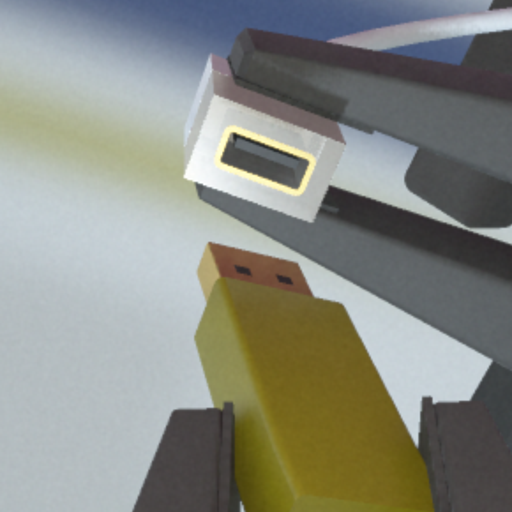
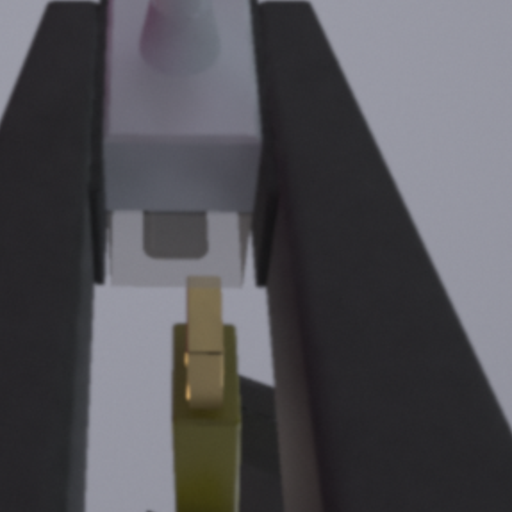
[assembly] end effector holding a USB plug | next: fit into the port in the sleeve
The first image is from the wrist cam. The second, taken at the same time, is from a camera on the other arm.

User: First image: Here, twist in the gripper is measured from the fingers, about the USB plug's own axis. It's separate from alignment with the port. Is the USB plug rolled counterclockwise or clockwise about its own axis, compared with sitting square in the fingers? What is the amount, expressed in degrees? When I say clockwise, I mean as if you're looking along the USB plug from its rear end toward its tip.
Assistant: Clockwise, 23.4°

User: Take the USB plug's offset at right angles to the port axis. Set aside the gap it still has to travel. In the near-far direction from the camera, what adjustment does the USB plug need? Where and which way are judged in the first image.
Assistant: Move it nearer the camera.

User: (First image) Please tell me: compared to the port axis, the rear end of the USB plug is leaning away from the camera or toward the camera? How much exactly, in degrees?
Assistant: Away, 7.0°

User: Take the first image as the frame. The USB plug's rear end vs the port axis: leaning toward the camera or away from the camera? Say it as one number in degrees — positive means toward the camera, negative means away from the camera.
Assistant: -7.0

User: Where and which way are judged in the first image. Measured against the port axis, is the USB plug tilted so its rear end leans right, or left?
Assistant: Right

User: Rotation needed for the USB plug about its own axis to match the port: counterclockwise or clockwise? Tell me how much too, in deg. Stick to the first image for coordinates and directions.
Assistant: Clockwise, 1.4°
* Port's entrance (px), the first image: (265, 161)
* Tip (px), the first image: (247, 267)
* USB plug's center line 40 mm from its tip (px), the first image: (334, 484)
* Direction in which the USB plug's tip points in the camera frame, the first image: [-0.23, -0.61, 0.76]
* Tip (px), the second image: (204, 312)
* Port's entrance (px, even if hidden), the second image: (174, 198)
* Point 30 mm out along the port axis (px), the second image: (170, 332)
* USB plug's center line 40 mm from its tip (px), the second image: (206, 482)
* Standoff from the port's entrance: 29.7 mm
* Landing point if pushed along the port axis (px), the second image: (215, 178)
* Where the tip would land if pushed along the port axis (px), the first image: (237, 182)
